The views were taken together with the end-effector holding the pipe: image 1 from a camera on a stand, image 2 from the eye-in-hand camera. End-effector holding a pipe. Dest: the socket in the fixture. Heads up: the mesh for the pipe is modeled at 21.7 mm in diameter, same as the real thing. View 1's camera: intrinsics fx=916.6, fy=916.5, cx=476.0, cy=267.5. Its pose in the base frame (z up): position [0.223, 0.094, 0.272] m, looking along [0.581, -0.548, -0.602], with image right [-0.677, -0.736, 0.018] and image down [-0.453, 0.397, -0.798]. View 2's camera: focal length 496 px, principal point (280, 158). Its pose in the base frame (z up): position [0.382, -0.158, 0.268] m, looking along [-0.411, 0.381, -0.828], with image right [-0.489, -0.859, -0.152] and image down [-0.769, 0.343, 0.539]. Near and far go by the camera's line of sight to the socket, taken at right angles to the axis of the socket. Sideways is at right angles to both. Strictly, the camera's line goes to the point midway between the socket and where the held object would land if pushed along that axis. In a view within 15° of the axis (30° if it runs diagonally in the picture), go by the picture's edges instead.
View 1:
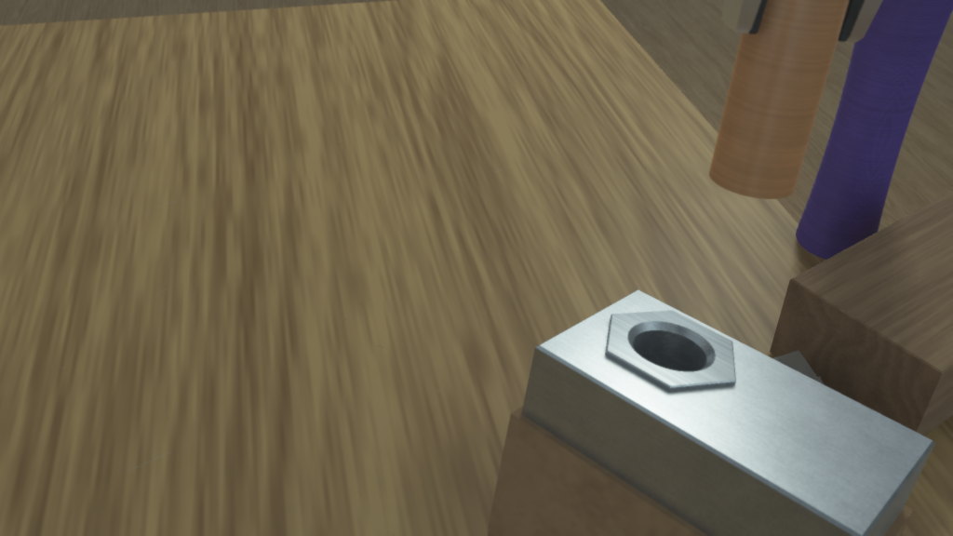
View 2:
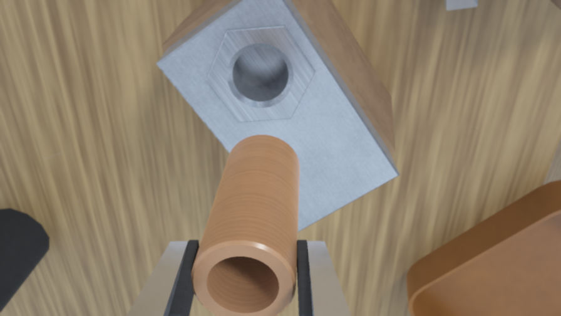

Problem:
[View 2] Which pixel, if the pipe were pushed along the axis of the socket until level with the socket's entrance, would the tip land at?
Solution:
(267, 99)
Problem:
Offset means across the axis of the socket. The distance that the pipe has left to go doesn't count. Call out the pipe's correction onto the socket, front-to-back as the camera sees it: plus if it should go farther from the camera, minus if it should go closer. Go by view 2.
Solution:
-9.2 mm
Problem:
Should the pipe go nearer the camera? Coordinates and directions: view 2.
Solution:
Yes
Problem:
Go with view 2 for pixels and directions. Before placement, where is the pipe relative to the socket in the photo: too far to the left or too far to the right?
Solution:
It's too far to the right.
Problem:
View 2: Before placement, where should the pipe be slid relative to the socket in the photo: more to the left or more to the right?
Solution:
It should be slid more to the left.
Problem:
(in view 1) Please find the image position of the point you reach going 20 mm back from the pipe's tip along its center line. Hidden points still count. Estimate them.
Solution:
(770, 106)
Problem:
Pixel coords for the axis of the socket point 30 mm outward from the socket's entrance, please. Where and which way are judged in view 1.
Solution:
(697, 257)
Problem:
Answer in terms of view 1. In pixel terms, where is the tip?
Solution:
(751, 180)
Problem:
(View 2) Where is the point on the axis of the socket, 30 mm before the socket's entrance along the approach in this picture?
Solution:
(257, 104)
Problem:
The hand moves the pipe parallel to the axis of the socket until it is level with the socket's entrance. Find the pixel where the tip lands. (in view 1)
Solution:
(693, 364)
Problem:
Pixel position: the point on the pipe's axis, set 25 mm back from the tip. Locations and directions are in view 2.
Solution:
(255, 215)
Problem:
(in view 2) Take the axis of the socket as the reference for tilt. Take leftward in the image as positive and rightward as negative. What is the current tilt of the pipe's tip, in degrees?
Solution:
-3°
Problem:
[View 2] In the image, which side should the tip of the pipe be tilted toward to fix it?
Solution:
Left
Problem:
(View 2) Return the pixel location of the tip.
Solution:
(263, 168)
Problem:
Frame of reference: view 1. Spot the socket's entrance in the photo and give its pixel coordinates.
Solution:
(671, 345)
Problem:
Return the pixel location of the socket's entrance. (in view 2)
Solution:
(260, 76)
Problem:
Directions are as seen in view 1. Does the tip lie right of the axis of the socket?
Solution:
Yes
